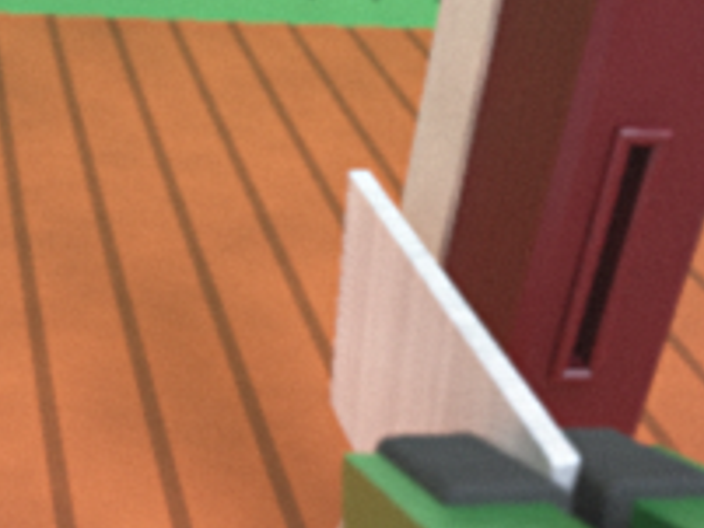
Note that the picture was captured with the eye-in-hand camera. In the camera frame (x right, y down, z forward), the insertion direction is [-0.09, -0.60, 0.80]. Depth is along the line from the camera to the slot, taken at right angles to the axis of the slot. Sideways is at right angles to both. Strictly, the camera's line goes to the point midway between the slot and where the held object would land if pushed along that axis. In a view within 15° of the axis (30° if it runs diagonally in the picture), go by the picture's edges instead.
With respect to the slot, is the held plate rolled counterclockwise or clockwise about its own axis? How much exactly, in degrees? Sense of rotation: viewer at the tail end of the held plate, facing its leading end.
counterclockwise, 4 degrees
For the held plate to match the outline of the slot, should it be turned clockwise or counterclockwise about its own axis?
clockwise
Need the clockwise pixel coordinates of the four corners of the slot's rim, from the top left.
(632, 147), (655, 148), (588, 372), (568, 372)
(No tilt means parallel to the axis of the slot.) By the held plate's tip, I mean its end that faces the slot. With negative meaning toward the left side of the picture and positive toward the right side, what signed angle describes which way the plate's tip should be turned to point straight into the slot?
+3°
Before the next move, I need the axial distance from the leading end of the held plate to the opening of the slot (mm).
4.2 mm
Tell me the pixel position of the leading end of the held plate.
(347, 290)
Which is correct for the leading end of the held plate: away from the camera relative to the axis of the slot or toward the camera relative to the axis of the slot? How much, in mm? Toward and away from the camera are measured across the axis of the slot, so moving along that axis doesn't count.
toward, 20.5 mm
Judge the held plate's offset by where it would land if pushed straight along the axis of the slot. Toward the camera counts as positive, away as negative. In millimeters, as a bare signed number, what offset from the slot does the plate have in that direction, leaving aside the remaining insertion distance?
20.5
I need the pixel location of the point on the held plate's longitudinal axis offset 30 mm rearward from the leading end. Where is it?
(411, 399)
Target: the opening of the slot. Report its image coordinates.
(609, 265)
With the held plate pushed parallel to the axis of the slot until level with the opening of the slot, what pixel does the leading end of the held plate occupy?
(340, 275)
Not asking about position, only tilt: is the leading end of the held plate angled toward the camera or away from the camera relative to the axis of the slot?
away
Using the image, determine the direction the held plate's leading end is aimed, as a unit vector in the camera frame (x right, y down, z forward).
[-0.11, -0.55, 0.83]
